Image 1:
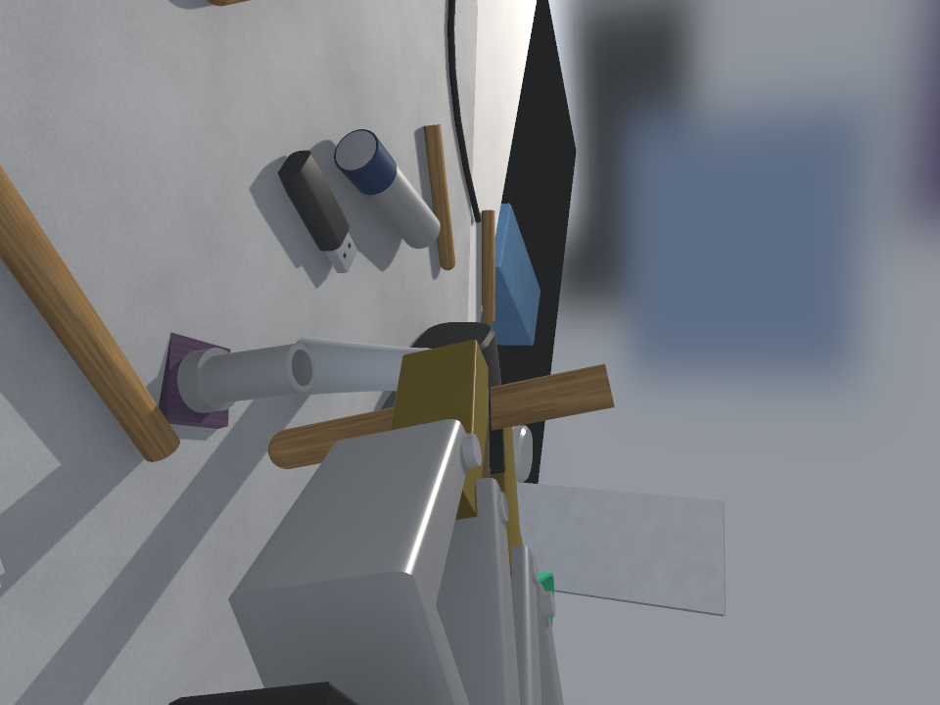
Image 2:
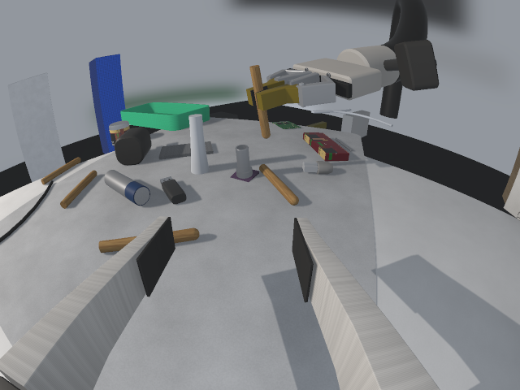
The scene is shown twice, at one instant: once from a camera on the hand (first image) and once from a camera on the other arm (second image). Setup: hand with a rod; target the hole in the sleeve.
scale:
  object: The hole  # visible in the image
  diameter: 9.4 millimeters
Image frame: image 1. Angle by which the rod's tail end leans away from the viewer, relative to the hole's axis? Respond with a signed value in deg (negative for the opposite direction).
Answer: 5

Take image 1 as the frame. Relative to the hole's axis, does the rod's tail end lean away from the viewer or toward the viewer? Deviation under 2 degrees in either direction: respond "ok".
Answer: away

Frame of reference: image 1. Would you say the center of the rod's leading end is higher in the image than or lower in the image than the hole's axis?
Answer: lower

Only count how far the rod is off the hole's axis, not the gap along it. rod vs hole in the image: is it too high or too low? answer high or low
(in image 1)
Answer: low

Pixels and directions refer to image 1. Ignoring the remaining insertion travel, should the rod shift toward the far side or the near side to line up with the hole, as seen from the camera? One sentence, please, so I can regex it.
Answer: It should shift toward the far side.

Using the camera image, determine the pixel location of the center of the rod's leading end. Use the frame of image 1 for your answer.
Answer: (271, 452)

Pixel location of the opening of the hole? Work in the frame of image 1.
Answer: (302, 367)

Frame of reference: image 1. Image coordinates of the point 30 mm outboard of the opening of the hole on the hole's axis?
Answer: (411, 353)

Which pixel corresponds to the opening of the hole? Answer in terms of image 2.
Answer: (241, 147)

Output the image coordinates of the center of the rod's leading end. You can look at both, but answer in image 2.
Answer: (266, 138)

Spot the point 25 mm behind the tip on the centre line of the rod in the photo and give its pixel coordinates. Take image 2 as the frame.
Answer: (262, 115)

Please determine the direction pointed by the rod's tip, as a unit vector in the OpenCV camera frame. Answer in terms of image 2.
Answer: [0.16, 0.75, 0.64]

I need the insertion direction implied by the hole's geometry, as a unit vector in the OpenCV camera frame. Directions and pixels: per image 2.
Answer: [0.06, 0.80, 0.60]

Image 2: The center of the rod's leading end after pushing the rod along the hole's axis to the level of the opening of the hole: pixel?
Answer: (266, 140)

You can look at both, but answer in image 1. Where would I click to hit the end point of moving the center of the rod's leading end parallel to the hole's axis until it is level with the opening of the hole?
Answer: (260, 453)
